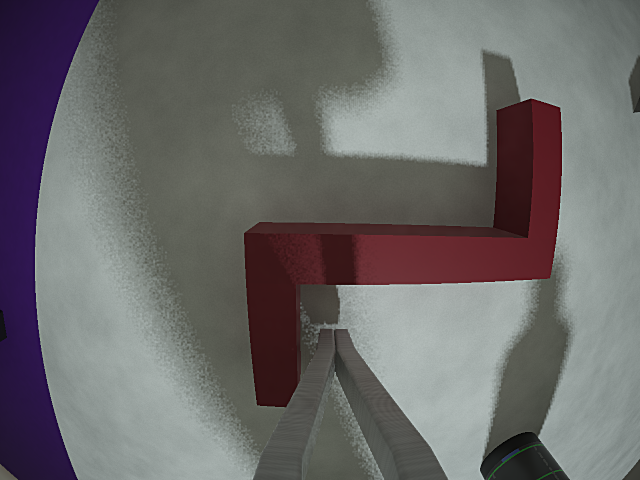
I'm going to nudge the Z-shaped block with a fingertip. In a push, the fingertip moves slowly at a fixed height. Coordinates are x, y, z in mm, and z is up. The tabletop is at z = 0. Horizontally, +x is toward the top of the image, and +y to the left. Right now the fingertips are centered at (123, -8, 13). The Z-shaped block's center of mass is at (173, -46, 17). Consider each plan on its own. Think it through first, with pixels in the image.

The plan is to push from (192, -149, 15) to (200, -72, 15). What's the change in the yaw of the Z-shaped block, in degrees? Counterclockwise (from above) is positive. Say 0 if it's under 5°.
Center of mass: (414, 251)
Path: (565, 218) to (462, 197)
Looking along the push, its line passes 30 mm right of the center of mass.
Pushing on the right turns it counterclockwise.
Answer: 11

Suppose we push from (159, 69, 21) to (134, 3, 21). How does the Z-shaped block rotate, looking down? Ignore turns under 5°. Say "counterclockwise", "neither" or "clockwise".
Center of mass: (414, 251)
Path: (179, 281) to (312, 331)
Looking along the push, its line passes 54 mm right of the center of mass.
Pushing on the right turns it counterclockwise.
Answer: counterclockwise

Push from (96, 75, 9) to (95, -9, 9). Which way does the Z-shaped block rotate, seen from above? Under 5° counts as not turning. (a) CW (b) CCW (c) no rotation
Center of mass: (414, 251)
Path: (195, 370) to (333, 379)
Looking along the push, its line passes 79 mm right of the center of mass.
Pushing on the right turns it counterclockwise.
Answer: b

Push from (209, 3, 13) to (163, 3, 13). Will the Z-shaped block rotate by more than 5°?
Center of mass: (414, 251)
Path: (312, 174) to (311, 270)
Looking along the push, its line passes 49 mm right of the center of mass.
Pushing on the right turns it counterclockwise.
Answer: Yes

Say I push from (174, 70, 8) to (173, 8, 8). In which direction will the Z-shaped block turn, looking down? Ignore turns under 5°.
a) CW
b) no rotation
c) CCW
Center of mass: (414, 251)
Path: (185, 246) to (301, 249)
Looking along the push, its line passes 1 mm right of the center of mass.
That leaves almost no lever to turn it.
Answer: b
